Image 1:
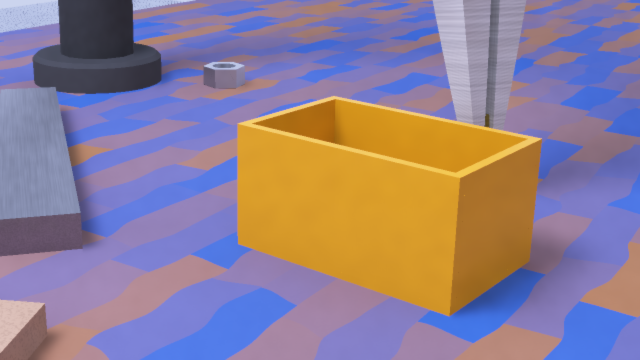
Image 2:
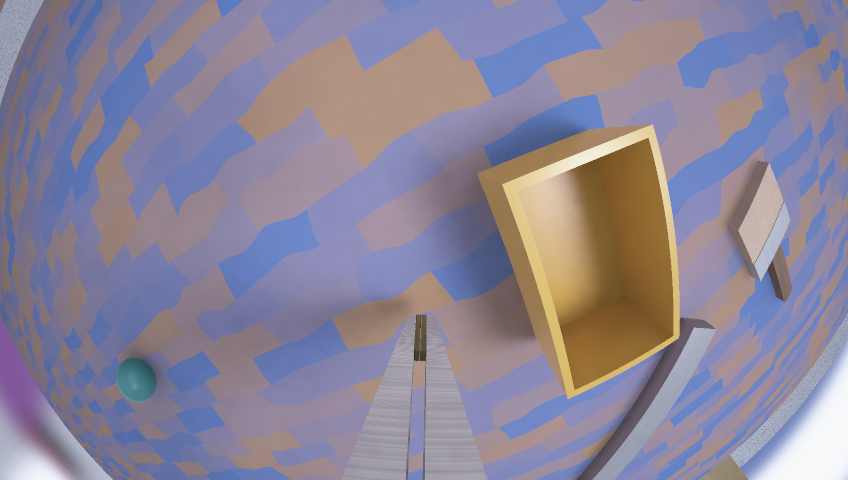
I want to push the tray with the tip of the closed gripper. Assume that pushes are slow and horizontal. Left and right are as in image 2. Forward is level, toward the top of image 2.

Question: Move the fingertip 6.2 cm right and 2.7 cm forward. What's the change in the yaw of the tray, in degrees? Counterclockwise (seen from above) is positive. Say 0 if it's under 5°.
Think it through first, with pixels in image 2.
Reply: The push goes from (421, 319) to (552, 265).
In image 2, it goes mostly right.
The center of mass is at (584, 254). Projected to the push's height, it's at (580, 252).
The push's line passes through the center of mass.
Pushing right, through the center of mass, slides it with almost no turn.
Answer: 0

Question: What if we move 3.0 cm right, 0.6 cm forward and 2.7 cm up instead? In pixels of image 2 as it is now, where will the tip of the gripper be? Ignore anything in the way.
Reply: (493, 340)

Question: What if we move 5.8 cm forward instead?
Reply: (420, 197)
